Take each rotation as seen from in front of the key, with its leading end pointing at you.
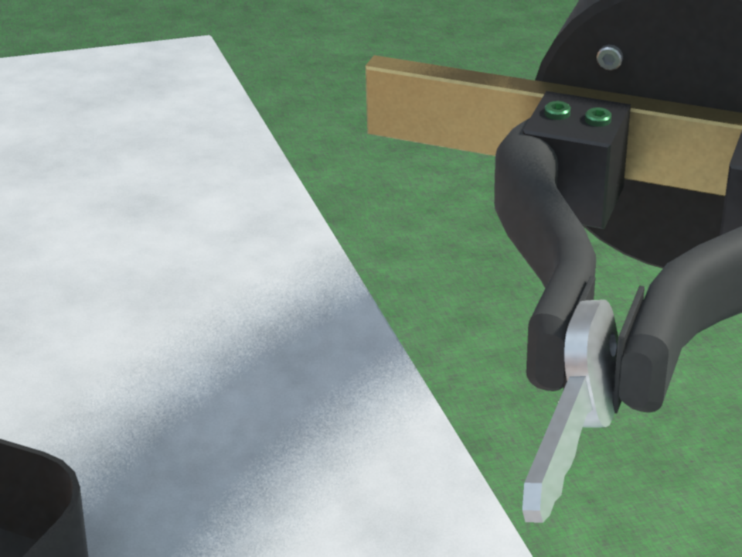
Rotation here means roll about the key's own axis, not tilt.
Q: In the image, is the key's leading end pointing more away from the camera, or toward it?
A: Toward
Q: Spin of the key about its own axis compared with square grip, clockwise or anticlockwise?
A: Anticlockwise
